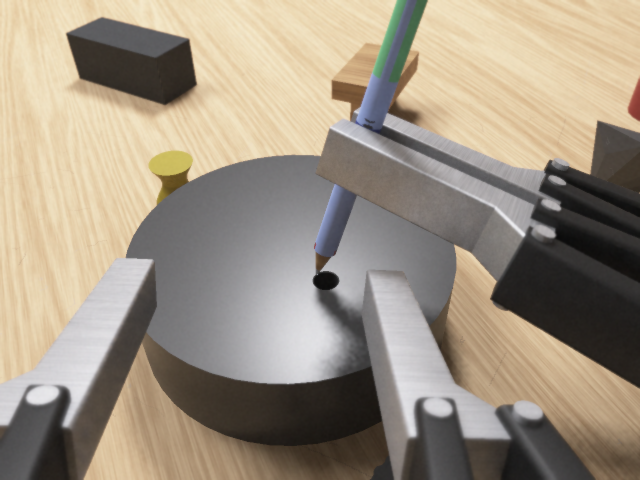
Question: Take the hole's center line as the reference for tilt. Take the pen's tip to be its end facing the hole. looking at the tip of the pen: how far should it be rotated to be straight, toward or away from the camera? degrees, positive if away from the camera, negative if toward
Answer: +7°

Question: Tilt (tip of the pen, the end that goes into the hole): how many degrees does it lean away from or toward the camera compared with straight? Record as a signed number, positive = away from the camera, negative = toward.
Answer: -7°

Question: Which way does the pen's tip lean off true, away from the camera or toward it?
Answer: Toward

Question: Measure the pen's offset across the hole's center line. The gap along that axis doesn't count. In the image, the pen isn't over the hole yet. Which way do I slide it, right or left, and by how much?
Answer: Right, 2.9 mm

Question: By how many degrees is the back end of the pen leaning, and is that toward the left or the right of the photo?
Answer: 17°, toward the right.

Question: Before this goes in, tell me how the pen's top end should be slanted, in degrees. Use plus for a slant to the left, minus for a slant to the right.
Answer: +17°
